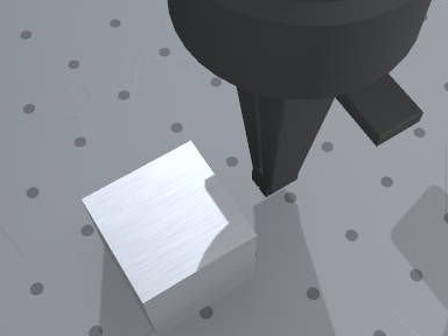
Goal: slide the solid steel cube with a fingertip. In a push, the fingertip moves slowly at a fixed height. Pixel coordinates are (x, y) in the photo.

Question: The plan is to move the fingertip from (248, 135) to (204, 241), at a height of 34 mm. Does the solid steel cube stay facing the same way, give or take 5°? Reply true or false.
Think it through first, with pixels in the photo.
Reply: In the photo, it goes mostly down.
The center of mass is at (173, 240). Projected to the push's height, it's at (172, 233).
The push's line passes right of the center of mass.
Pushing down, right of the center of mass, turns it clockwise.
Answer: false
